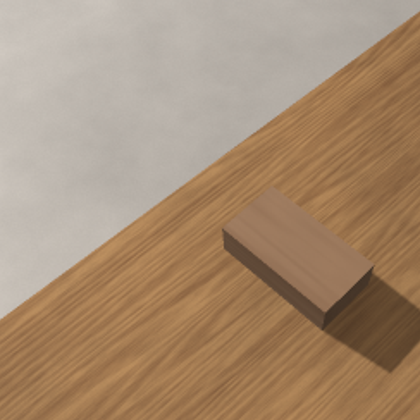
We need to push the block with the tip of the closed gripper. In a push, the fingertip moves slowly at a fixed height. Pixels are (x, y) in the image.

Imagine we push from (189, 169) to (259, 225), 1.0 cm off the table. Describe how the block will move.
It slides along with almost no turn.
